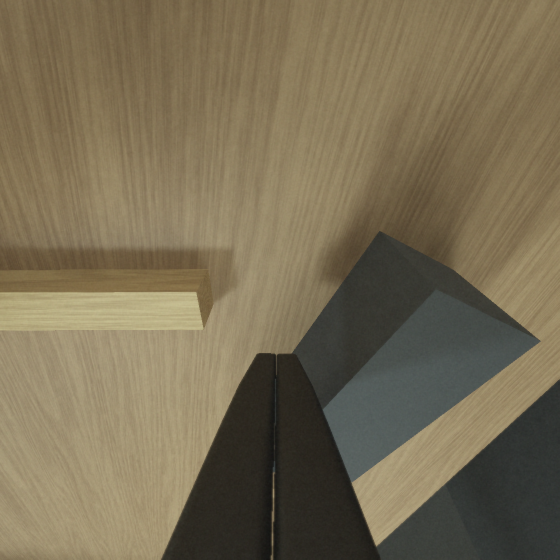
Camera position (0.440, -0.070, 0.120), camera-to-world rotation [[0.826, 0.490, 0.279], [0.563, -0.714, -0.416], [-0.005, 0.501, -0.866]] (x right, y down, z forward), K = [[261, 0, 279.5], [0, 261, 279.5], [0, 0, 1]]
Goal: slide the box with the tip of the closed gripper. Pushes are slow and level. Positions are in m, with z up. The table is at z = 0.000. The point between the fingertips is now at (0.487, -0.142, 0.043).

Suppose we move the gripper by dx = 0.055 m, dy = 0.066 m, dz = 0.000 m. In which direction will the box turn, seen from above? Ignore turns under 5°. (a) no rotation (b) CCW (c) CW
c

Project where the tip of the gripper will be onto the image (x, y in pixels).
(495, 321)
